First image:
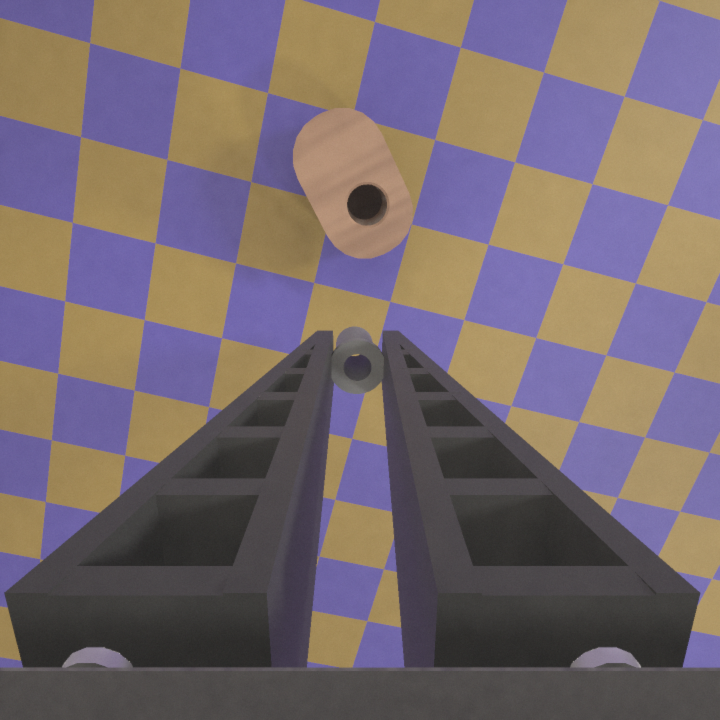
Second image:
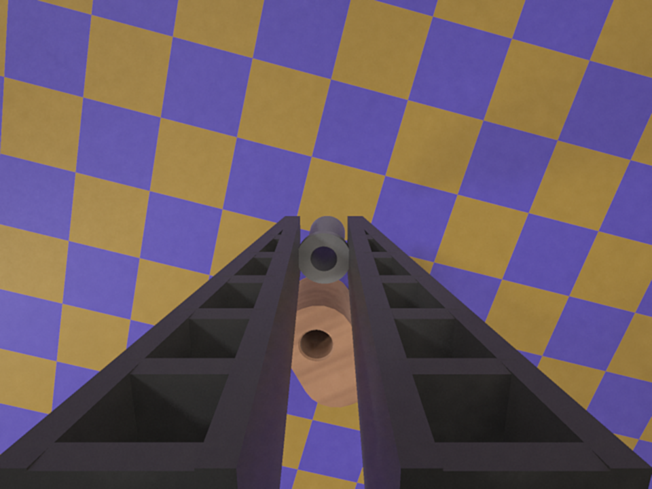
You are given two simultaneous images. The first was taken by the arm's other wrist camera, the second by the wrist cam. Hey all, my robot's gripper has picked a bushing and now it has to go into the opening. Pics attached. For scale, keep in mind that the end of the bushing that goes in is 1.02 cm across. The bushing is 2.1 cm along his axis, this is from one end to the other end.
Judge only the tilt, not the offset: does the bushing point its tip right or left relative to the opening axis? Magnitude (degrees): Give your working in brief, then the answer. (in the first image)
Tip at [354, 344]
20 mm back along its center line: [357, 366]
If it were straight, that would be at [355, 367]
The difference has a component of 1.9 px right
At about 4.1 px/mm, that's 1.9 / 4.1 = 0.5 mm
Its rear end leans asin(0.5 / 20) = 1° that way, so its tip points left
=> 1° left
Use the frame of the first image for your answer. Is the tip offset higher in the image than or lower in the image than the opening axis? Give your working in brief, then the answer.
Tip at [354, 344], opening at [367, 205]
Gap along the axis ≈ 0.3 mm
Pushed straight in, it lands at [354, 343]
Its miss has a component of 138.4 px down in the image
Scale that way ≈ 3.71 px/mm
Offset = 138.4 / 3.71 = 37.3 mm
=> lower
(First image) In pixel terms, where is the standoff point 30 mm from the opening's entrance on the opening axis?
[372, 212]
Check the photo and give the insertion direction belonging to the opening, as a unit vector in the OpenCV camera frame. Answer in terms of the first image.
[-0.02, -0.31, 0.95]
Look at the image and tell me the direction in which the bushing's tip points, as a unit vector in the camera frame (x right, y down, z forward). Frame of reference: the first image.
[-0.05, -0.30, 0.95]
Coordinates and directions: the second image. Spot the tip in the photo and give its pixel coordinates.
[327, 232]
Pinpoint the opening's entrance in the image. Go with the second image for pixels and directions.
[316, 345]
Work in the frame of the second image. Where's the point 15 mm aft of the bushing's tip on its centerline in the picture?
[324, 250]
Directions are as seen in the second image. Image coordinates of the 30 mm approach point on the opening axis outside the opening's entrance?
[311, 403]
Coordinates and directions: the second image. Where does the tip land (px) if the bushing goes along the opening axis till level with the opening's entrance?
[327, 232]
